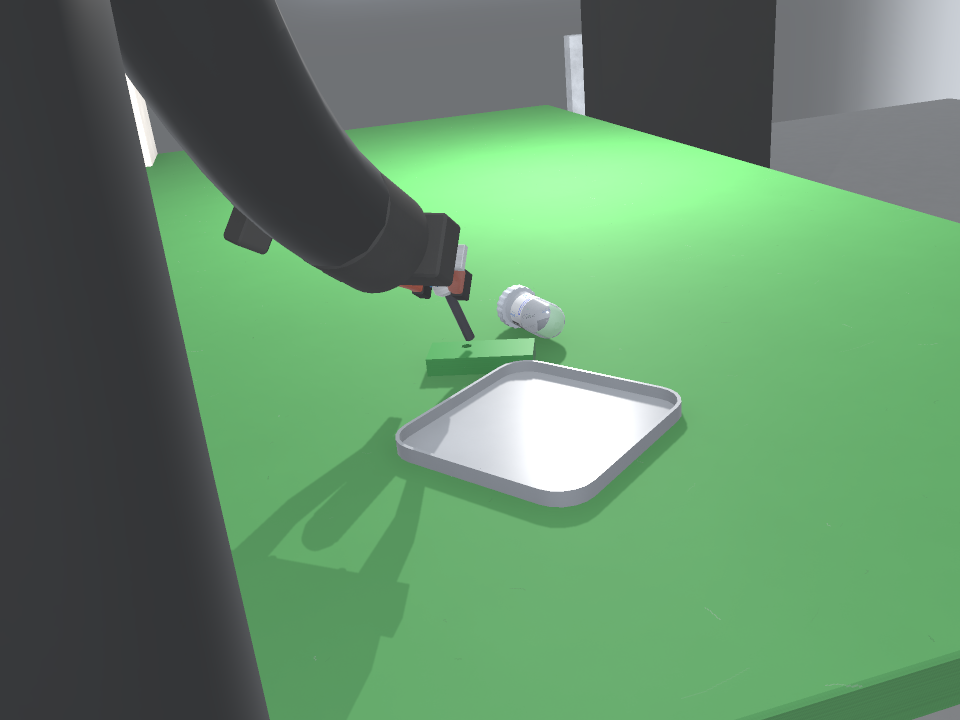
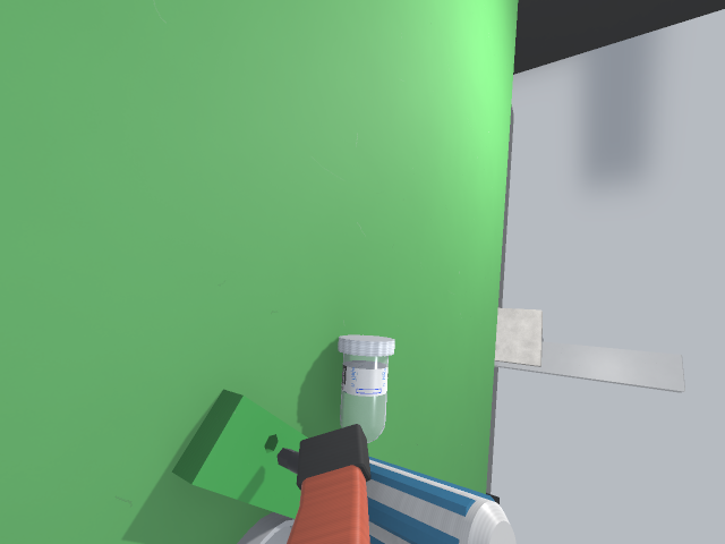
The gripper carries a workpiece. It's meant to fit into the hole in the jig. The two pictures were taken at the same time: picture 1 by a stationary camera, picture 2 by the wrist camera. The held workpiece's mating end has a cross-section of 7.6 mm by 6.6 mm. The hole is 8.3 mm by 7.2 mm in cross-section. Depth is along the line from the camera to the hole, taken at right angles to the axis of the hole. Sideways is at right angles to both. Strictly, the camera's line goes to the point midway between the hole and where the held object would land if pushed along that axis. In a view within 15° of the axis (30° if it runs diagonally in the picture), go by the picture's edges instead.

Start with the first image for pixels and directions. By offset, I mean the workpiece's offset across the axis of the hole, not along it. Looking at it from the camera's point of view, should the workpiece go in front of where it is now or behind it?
behind
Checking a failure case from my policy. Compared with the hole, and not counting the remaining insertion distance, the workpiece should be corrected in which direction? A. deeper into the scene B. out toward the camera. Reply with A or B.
A
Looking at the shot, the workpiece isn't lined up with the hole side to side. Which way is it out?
Right
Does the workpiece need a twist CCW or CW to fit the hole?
It needs a 16° twist CCW.
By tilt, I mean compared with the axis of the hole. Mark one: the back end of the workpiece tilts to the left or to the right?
left
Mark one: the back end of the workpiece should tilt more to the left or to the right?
right
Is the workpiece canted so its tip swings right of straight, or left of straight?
Right
